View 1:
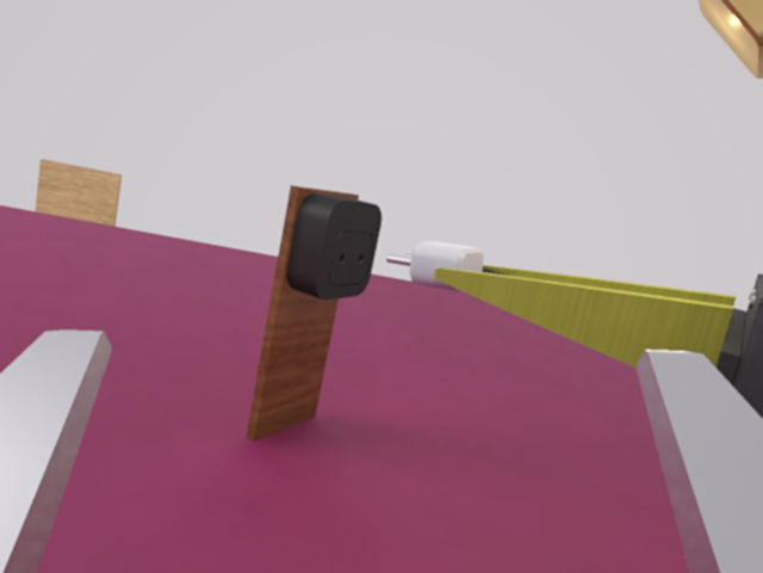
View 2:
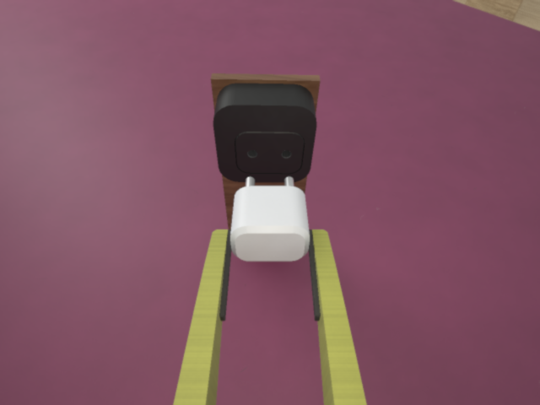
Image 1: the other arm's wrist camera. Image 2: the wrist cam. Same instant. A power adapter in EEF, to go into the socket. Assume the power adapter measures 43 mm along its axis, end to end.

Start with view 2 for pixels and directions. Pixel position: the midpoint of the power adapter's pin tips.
(269, 179)
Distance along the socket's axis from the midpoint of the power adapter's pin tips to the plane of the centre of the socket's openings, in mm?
27 mm
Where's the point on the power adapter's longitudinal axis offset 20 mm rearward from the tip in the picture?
(269, 207)
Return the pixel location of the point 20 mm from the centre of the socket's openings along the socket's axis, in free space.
(269, 179)
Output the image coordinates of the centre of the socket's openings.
(269, 154)
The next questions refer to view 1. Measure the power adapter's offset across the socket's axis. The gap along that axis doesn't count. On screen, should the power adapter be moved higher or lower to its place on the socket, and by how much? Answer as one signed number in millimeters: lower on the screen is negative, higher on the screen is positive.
-7 mm
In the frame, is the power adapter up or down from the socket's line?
It's up from the line in the frame.
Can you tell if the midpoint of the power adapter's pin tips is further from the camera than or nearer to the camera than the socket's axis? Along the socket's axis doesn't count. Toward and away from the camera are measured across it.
Nearer
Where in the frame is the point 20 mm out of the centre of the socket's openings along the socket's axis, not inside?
(382, 267)
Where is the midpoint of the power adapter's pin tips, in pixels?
(396, 257)
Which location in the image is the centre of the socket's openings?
(352, 258)
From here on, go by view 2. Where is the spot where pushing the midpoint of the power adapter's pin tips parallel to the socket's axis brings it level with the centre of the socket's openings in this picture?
(269, 143)
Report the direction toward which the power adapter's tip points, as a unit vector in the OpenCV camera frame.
[0.00, -0.68, 0.73]
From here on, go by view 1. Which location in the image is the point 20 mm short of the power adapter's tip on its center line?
(430, 263)
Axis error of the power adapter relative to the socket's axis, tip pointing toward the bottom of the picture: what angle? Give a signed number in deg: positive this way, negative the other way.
5.8
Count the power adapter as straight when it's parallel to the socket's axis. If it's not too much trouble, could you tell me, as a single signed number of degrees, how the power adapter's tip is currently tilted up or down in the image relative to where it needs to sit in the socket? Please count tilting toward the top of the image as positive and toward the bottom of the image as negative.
-5.8°
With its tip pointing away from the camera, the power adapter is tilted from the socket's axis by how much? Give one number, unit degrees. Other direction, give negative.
0.8
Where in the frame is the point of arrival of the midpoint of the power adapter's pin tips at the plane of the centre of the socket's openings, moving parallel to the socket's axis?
(354, 245)
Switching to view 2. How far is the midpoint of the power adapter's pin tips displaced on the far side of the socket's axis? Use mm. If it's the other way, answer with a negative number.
-7
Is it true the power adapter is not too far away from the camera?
Yes
